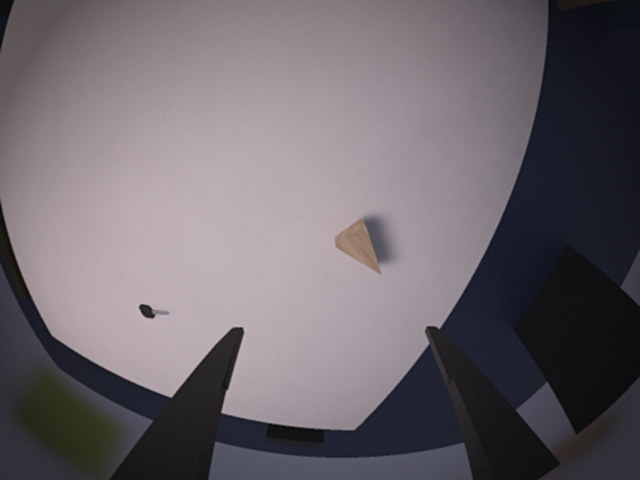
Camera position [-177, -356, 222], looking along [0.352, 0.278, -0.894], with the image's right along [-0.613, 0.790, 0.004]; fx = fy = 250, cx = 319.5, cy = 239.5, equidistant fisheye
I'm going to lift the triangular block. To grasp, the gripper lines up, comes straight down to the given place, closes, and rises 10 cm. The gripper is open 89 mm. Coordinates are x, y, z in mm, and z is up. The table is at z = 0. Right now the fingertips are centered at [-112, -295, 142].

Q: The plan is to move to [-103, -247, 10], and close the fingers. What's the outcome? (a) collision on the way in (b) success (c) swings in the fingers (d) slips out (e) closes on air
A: b
